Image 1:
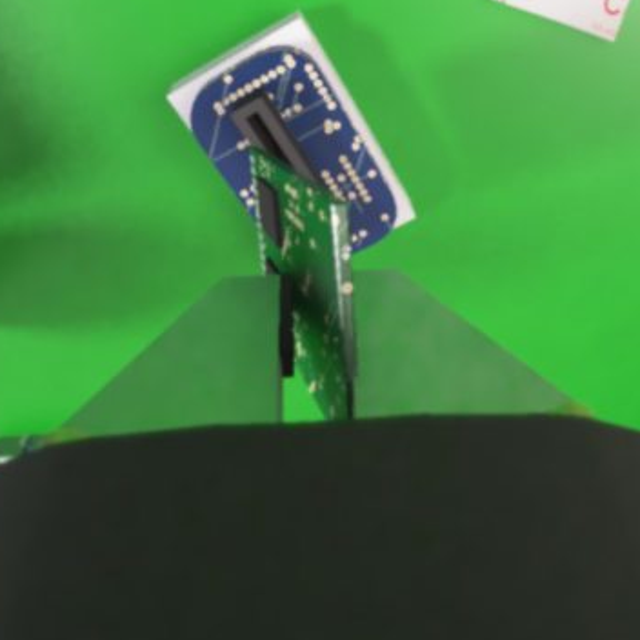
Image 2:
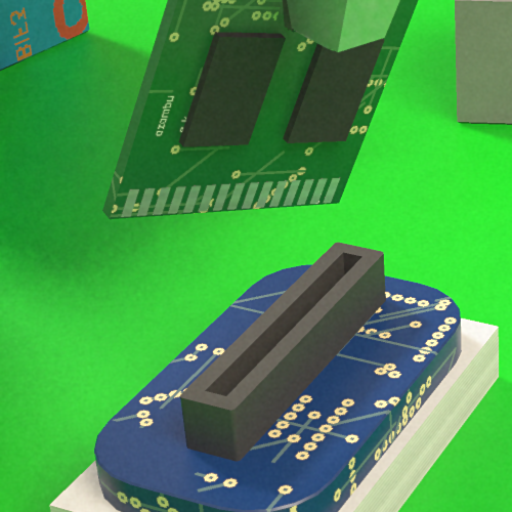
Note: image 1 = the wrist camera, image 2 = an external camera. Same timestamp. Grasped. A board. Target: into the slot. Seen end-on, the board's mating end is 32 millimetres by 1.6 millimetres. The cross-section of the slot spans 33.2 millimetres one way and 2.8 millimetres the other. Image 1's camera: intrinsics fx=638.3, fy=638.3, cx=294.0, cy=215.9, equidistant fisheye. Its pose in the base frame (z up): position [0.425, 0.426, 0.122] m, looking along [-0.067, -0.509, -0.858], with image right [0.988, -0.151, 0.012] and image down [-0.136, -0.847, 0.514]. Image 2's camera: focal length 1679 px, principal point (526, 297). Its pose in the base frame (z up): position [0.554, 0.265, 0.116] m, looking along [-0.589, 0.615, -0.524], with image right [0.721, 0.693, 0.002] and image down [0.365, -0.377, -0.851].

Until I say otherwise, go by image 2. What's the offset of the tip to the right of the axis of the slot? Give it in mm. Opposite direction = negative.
-5.9

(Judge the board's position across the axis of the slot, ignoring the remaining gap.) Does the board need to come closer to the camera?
Yes.

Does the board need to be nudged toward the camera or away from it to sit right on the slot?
Toward it

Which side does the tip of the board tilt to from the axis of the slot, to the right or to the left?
left

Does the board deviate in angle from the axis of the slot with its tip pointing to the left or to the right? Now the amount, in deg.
22° left

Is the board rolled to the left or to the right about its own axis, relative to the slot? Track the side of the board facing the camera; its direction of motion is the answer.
left

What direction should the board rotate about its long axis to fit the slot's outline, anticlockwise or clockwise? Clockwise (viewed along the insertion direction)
anticlockwise
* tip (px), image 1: (262, 232)
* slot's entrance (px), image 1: (295, 181)
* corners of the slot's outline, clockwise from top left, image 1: (244, 118), (257, 111), (340, 238), (329, 243)
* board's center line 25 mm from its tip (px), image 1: (293, 273)
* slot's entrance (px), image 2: (288, 319)
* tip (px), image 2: (226, 208)
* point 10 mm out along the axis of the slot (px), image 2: (282, 246)
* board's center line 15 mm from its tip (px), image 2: (265, 97)
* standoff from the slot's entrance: 13.5 mm
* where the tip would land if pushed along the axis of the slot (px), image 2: (237, 306)
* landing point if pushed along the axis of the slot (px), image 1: (264, 196)

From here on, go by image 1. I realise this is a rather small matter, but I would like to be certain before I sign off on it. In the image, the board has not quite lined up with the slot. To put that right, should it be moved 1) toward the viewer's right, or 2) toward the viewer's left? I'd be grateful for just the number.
1

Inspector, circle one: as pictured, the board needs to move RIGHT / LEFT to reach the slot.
Right

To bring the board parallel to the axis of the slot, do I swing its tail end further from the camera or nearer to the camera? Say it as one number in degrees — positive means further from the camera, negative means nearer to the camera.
18

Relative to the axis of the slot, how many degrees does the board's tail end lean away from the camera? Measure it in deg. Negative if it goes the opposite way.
-18
